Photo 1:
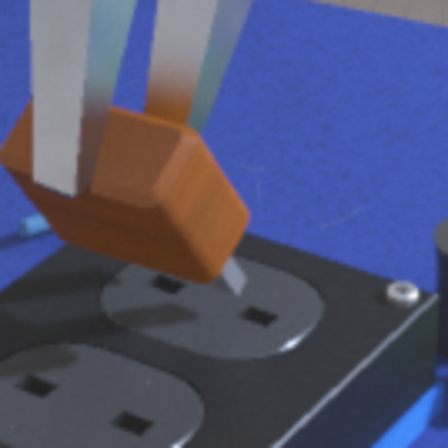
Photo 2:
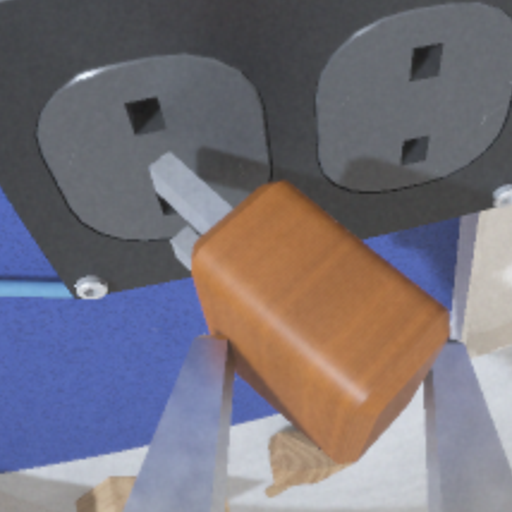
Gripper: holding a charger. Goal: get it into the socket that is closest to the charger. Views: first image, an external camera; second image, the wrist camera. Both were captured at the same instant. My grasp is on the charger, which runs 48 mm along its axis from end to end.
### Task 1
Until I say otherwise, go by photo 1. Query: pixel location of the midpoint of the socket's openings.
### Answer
x=211, y=300

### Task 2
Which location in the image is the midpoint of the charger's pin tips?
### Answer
x=185, y=271

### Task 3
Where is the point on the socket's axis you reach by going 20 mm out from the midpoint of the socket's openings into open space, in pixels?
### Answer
x=211, y=212

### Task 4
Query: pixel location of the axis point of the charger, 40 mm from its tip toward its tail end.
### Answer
x=108, y=163

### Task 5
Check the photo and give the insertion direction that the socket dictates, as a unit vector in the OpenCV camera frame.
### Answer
[-0.01, 0.94, 0.34]

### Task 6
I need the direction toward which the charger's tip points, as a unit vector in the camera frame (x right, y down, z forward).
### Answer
[0.35, 0.65, 0.68]

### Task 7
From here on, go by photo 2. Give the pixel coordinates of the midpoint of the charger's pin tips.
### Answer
x=170, y=207

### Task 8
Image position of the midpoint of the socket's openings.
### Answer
x=160, y=162

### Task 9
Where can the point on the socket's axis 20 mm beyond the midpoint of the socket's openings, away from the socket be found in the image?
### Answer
x=174, y=269

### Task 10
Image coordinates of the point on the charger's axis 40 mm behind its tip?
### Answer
x=355, y=373

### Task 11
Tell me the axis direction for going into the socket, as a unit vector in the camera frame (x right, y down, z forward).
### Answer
[-0.27, -0.74, 0.62]

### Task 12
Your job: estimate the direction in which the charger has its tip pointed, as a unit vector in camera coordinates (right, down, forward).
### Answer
[-0.75, -0.56, 0.35]

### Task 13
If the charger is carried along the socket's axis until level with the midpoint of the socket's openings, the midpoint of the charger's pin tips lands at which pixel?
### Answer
x=168, y=185

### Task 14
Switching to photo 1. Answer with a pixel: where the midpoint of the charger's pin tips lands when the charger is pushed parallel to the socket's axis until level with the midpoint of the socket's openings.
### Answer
x=185, y=291

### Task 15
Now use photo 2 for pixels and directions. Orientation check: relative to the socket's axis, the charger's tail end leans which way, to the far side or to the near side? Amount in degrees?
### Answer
Far side, 1 degree

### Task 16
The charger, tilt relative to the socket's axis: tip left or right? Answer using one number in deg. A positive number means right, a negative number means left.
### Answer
-34

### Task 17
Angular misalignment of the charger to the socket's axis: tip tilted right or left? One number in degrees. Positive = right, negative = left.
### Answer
-34

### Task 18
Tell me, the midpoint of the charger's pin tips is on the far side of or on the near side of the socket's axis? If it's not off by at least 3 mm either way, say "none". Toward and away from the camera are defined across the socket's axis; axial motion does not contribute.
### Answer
Far side

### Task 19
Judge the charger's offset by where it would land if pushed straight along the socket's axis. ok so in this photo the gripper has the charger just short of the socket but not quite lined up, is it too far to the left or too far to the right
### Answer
too far to the right

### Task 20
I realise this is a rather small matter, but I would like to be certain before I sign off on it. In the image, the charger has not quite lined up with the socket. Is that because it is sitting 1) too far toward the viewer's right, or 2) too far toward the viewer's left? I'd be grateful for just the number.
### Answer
1
